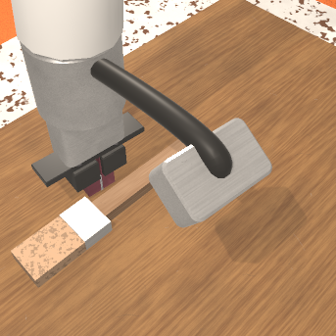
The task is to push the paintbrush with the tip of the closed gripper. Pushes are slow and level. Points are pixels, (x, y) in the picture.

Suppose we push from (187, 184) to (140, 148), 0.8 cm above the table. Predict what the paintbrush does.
It slides, and turns counterclockwise by about 25° (seen from above).
